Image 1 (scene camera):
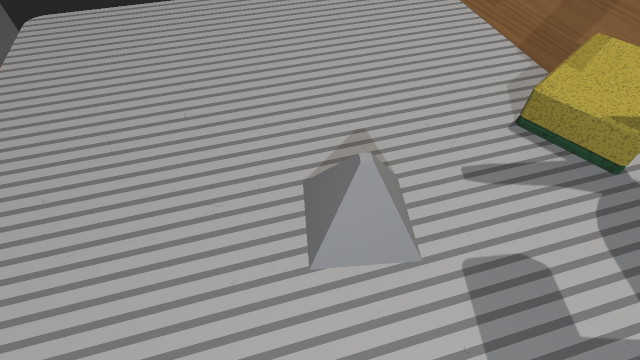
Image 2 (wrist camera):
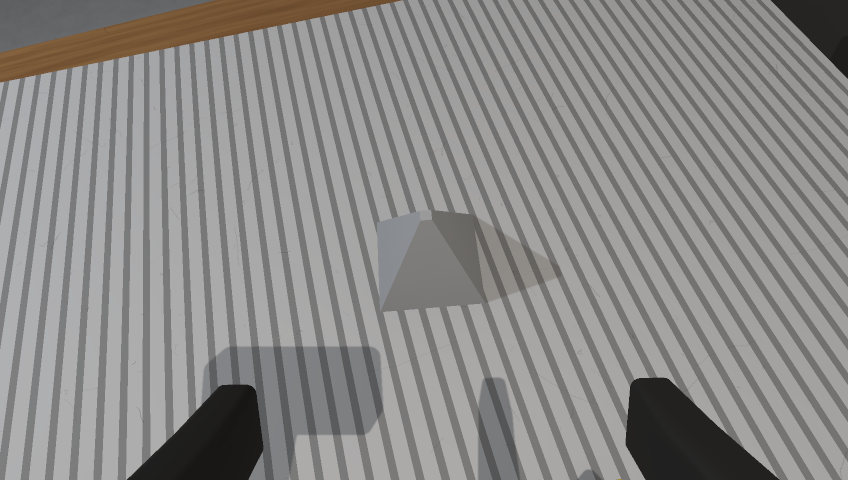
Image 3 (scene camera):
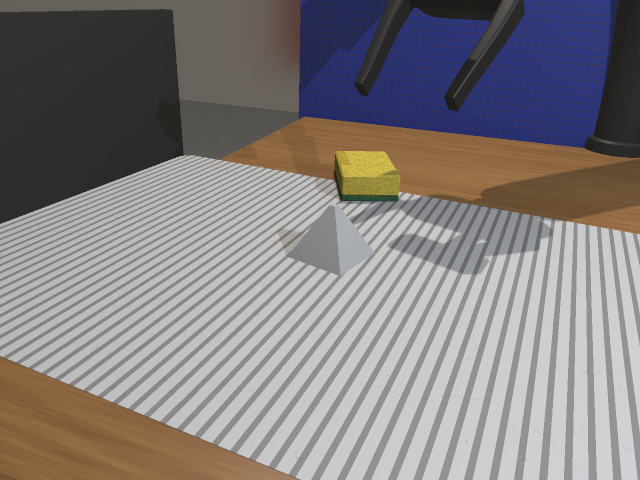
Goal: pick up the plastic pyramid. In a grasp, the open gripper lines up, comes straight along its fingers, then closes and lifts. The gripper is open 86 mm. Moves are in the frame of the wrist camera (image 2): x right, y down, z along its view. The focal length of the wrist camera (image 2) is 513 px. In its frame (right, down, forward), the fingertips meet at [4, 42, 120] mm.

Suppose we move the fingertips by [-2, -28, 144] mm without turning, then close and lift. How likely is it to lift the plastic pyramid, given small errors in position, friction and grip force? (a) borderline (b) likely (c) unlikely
a

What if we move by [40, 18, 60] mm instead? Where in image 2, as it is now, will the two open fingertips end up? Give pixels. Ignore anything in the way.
[428, 411] and [675, 408]

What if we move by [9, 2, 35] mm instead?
[327, 386] and [612, 381]

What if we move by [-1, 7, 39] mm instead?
[297, 399] and [575, 394]

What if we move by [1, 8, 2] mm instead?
[267, 450] and [629, 445]

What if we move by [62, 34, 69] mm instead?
[487, 448] and [723, 444]

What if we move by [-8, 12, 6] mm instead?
[236, 458] and [586, 454]
